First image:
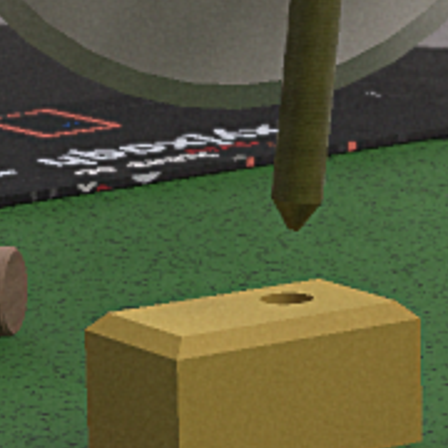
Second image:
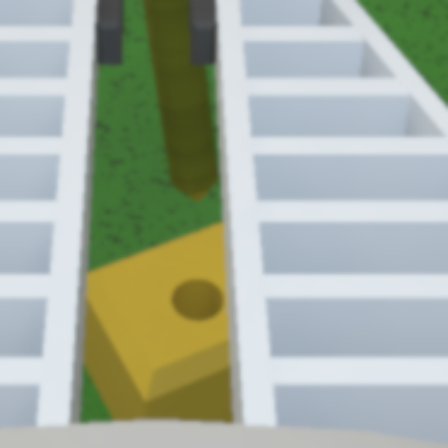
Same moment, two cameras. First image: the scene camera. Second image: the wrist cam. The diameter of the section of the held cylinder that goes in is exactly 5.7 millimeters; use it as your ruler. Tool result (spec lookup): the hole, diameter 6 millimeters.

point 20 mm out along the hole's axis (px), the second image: [201, 173]
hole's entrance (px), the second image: [197, 299]
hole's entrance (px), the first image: [286, 298]
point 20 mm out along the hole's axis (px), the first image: [282, 122]
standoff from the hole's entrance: 0.92 cm
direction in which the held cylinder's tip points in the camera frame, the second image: [0.11, 0.83, 0.55]
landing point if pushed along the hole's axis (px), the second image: [196, 251]
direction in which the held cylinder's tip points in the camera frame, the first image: [-0.11, 0.98, 0.18]
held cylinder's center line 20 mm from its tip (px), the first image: [311, 49]
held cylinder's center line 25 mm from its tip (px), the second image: [173, 27]
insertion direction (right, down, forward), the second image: [0.00, 0.83, 0.55]
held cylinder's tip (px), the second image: [197, 196]
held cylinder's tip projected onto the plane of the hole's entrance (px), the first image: [295, 311]

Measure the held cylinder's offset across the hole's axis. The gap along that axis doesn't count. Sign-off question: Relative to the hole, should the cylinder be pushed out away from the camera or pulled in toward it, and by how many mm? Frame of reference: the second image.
In toward the camera, 7.0 mm

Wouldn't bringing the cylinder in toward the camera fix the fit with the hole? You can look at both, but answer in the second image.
Yes

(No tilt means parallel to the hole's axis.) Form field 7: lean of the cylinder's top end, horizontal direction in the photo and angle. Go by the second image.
Left, 7°

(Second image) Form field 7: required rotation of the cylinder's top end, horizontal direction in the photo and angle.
Right, 7°
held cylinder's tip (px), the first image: [293, 229]
